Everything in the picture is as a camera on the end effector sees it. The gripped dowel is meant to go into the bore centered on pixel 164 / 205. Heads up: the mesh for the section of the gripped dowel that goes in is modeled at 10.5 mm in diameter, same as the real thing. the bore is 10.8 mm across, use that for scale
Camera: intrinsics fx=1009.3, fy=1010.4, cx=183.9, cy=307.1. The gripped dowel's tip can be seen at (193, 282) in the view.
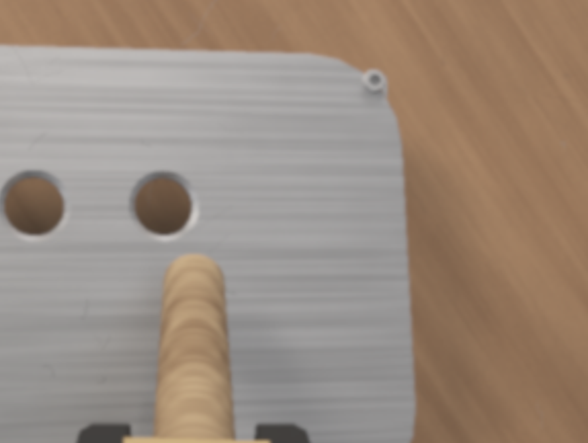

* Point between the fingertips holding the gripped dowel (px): (193, 431)
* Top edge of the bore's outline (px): (164, 176)
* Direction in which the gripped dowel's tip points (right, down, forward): [0.01, -0.43, 0.90]

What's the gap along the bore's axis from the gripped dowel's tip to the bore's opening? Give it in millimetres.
Hard to tell when looking along the axis: probably 0 to 19 mm. A look from the side would help.
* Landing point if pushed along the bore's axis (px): (184, 289)
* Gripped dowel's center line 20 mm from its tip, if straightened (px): (215, 266)

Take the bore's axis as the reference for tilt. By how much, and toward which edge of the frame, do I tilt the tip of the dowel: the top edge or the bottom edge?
31° toward the bottom edge

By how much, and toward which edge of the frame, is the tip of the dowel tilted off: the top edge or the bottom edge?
31° toward the top edge

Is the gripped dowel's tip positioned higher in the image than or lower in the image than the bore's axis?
Lower

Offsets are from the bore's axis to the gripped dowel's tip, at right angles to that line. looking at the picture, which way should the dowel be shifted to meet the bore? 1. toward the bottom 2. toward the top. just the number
2
